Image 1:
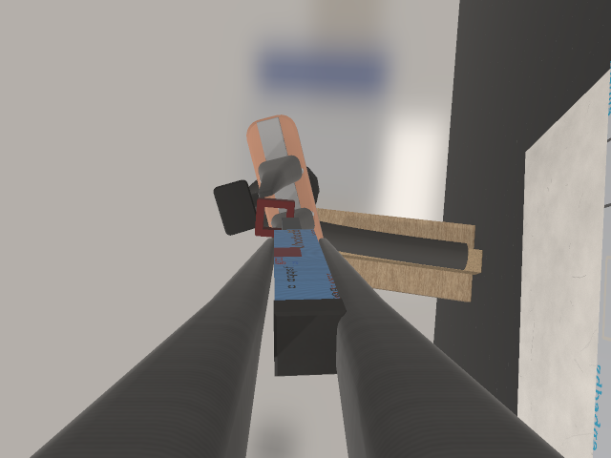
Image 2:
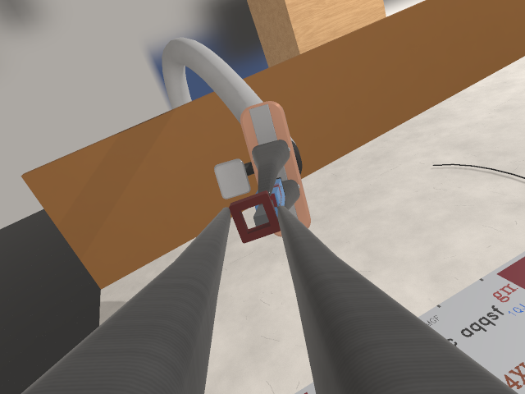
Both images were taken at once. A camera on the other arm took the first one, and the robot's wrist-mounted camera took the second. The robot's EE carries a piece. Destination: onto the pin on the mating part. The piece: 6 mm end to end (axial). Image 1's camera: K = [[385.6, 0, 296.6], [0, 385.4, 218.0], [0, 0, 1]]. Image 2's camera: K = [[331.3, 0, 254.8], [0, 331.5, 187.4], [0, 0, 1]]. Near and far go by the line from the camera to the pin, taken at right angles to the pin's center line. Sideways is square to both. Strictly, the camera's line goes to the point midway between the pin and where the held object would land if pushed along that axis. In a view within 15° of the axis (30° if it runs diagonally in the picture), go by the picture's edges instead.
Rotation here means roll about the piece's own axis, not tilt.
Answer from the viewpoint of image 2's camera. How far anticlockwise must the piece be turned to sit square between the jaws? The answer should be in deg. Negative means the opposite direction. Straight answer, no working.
-19
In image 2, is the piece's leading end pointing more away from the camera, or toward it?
Away
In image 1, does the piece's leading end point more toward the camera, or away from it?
Toward
